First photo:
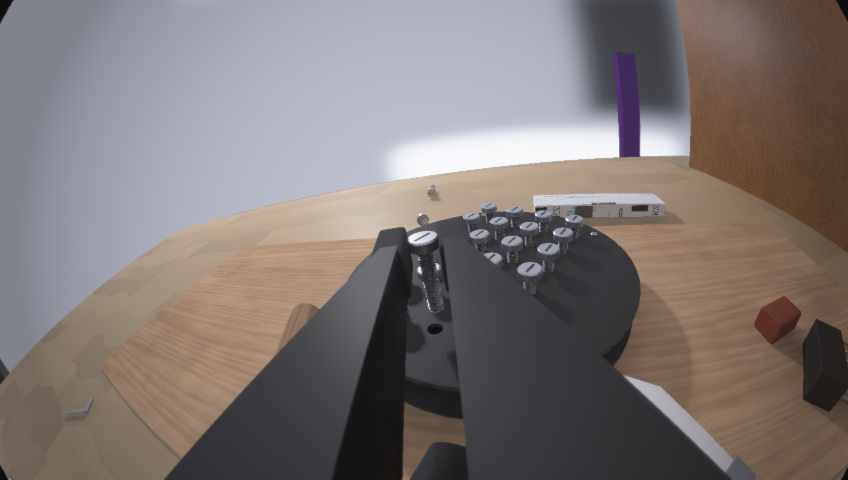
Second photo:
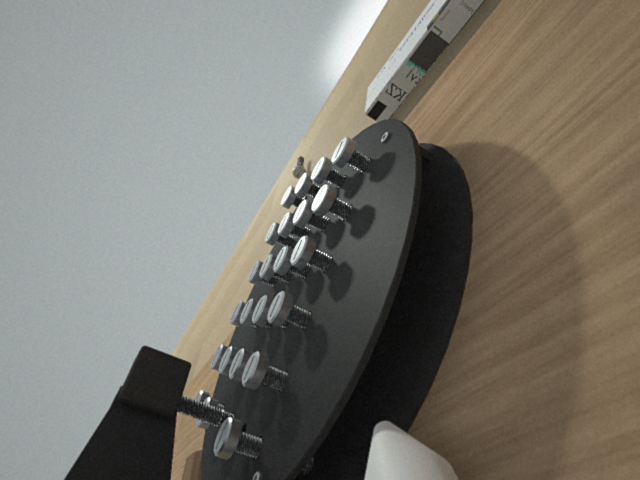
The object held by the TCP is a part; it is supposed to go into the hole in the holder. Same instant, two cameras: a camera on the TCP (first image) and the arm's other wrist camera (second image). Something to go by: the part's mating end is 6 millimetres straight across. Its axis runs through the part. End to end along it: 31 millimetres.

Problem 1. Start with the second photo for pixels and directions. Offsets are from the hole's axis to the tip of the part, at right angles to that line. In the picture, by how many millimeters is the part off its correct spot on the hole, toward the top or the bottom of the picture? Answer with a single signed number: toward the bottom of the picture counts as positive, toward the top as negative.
-2.1 mm
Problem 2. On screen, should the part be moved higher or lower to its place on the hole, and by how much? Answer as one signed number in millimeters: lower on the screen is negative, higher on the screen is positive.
-2.1 mm
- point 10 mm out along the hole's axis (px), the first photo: (431, 309)
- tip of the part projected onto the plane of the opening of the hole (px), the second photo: (245, 426)
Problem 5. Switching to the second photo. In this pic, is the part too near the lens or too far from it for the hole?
Too near
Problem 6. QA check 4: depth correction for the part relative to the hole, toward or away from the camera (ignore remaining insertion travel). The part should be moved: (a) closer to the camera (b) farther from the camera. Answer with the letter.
b
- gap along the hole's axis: 0.0095 m
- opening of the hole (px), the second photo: (242, 432)
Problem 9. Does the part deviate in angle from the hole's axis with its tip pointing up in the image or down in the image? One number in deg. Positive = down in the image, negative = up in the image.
1
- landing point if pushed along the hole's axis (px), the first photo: (440, 326)
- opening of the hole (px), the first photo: (435, 328)
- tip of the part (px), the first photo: (436, 308)
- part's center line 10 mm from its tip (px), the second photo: (193, 408)
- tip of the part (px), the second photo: (220, 418)
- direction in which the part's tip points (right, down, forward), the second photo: [0.86, 0.44, 0.27]
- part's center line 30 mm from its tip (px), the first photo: (422, 239)
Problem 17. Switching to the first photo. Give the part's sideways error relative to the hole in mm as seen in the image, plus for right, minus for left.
+2.2 mm
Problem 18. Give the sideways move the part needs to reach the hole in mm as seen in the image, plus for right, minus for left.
-2.2 mm
